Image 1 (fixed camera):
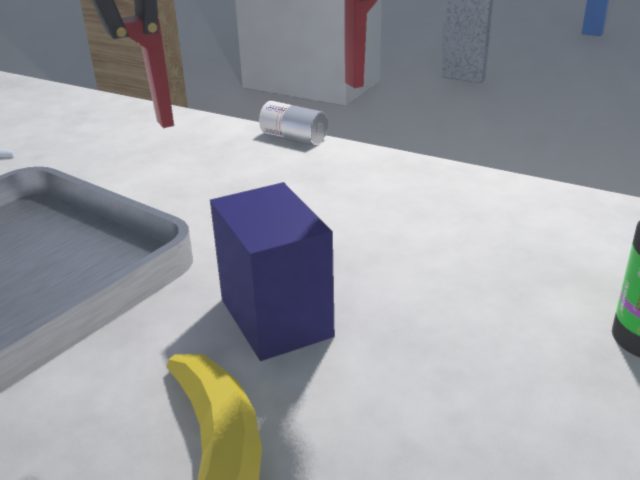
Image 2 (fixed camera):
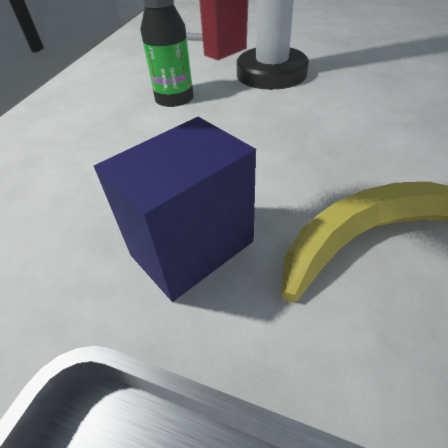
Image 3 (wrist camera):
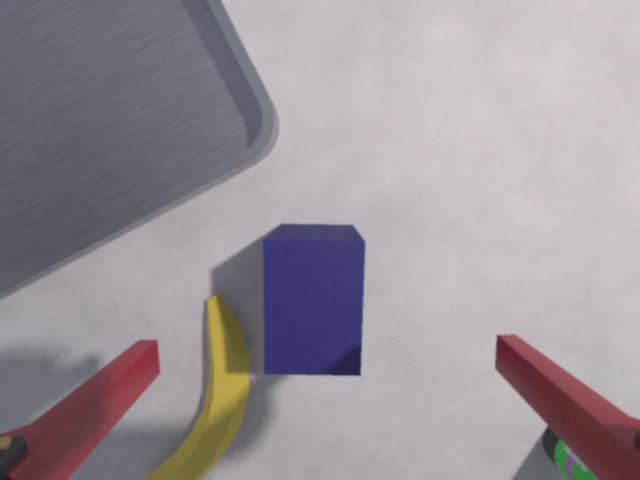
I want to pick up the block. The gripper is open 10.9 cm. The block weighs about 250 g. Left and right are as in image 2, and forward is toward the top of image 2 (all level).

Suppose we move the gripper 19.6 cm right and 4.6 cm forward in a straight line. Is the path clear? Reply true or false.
true
